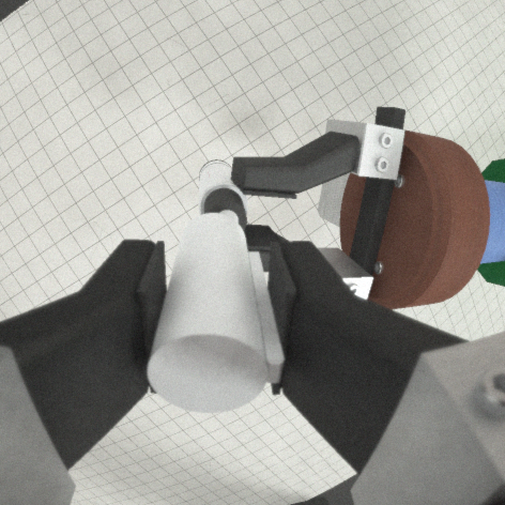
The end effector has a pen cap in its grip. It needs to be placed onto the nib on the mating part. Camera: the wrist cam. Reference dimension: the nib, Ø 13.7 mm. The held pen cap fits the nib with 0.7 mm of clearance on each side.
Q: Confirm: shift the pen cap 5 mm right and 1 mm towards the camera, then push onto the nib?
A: Not yet. Tilt the pen cap's rear end 3° right and 2° towards the camera, pivoting on its leading end. Then make that move, and slide it straight on.
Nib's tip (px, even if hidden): (229, 232)
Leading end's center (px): (213, 243)
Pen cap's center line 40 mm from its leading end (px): (208, 342)
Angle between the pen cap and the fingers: 0°
